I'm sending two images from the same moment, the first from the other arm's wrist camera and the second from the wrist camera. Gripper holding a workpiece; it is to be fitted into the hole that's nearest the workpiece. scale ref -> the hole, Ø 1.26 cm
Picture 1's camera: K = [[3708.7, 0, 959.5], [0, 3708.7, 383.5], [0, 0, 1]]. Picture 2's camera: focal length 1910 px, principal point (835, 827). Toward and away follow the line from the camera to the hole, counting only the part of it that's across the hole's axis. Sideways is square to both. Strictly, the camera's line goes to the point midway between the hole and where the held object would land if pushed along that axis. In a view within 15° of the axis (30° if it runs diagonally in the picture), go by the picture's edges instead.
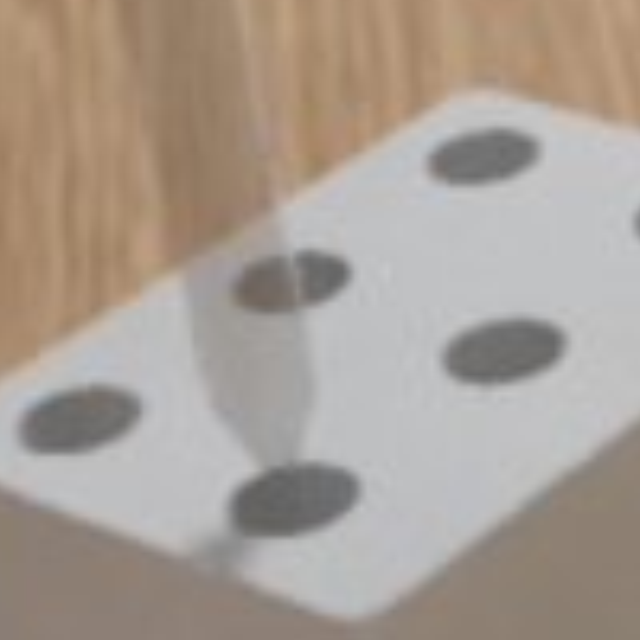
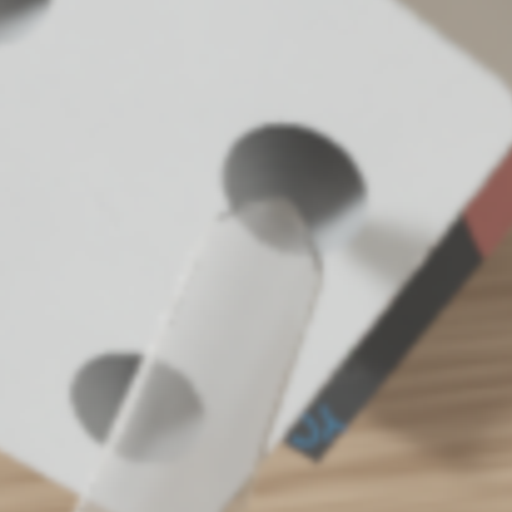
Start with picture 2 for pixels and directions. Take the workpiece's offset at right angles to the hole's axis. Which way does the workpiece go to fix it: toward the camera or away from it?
Toward the camera, 1.0 mm.
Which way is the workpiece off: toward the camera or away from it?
Away from the camera, 1.0 mm.
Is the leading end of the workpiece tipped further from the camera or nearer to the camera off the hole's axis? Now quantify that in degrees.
0°
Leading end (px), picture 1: (281, 472)
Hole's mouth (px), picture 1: (292, 499)
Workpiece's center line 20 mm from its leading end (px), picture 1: (240, 286)
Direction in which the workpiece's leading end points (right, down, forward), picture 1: [0.09, 0.84, 0.53]
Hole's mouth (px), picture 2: (295, 191)
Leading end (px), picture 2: (281, 211)
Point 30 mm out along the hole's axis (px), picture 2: (224, 376)
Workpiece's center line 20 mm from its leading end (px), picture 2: (234, 331)
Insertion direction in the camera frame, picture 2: [-0.02, -0.71, 0.70]
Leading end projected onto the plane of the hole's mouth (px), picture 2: (287, 198)
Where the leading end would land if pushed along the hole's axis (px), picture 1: (286, 495)
